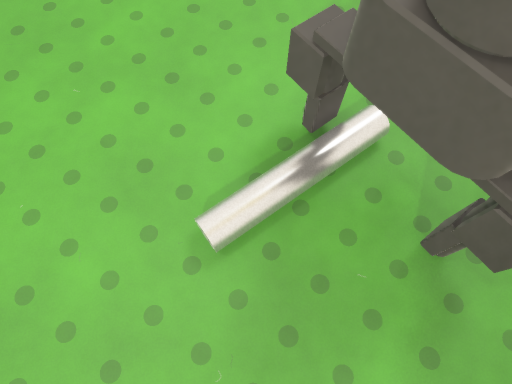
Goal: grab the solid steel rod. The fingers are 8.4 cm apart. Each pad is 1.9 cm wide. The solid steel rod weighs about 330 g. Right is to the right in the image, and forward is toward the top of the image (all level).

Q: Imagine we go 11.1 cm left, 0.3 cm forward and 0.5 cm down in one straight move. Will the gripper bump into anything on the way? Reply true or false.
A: true
